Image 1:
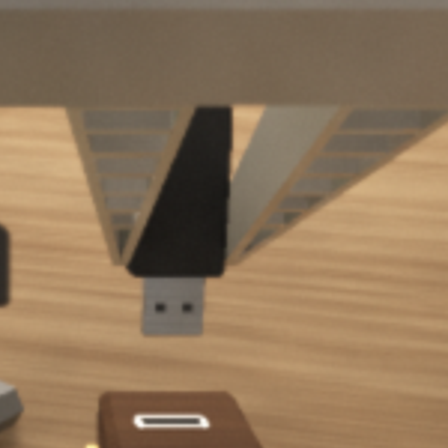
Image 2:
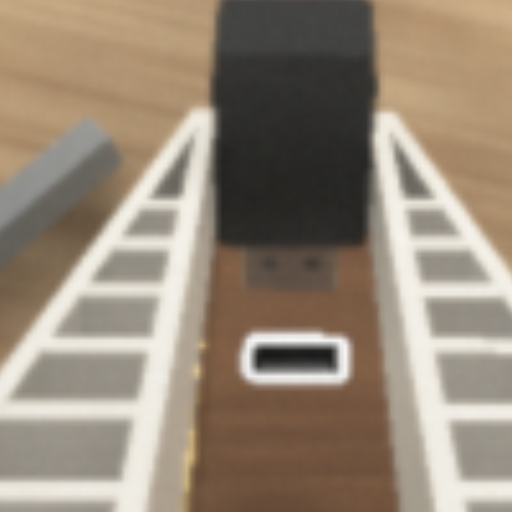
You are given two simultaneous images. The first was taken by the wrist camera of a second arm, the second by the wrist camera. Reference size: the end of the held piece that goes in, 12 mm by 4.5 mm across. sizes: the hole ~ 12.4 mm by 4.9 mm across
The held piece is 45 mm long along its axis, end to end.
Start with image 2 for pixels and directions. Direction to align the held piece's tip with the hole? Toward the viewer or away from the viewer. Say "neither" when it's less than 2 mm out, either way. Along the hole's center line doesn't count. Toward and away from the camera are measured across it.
neither

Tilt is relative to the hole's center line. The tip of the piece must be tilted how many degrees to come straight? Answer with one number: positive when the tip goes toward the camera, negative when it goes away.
-2°

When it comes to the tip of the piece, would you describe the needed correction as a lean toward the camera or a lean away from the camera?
Away
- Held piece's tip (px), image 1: x=171, y=333
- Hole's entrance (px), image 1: x=171, y=422
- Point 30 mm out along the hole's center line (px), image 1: x=178, y=276
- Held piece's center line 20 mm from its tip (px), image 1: x=176, y=232
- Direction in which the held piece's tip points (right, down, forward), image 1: [-0.01, 0.95, 0.31]
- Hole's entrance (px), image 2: x=296, y=358
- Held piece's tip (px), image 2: x=290, y=277
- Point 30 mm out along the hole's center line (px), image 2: x=298, y=222
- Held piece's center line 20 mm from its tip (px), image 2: x=292, y=174
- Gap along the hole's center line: 18.5 mm
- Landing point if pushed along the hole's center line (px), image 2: x=289, y=357
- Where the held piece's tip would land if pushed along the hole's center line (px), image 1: x=166, y=421

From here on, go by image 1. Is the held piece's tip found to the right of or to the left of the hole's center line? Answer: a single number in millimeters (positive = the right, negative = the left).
-0.9

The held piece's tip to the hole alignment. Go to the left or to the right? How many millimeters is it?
0.9 mm right
